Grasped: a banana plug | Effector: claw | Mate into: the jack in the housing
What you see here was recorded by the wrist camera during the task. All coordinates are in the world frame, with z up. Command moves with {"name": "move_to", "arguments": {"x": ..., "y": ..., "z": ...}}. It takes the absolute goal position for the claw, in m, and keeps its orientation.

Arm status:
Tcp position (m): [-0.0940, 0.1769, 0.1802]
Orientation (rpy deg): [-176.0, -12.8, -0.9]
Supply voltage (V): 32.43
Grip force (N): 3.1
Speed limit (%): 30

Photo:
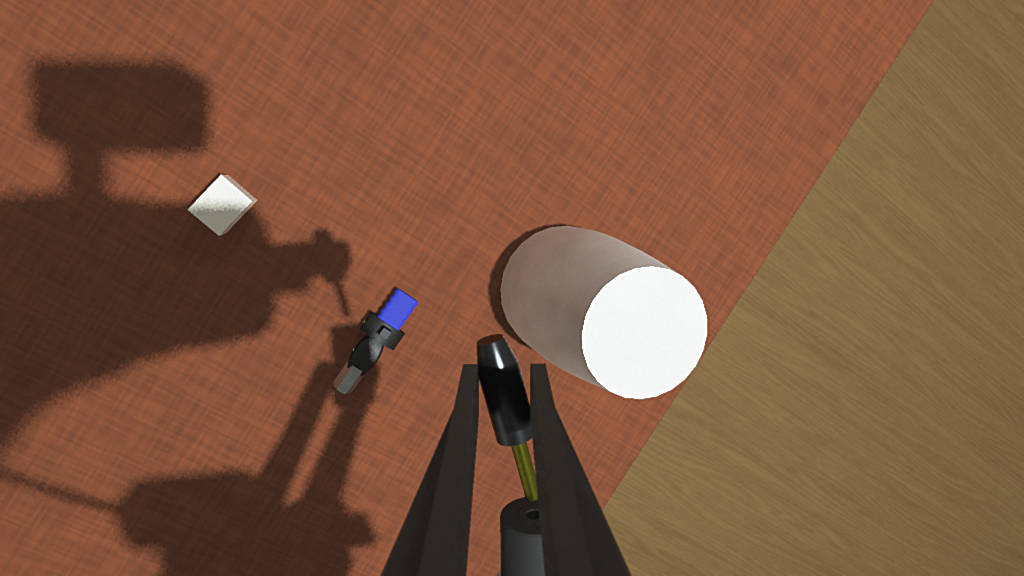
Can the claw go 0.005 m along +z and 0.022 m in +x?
{"name": "move_to", "arguments": {"x": -0.0720, "y": 0.1769, "z": 0.1852}}
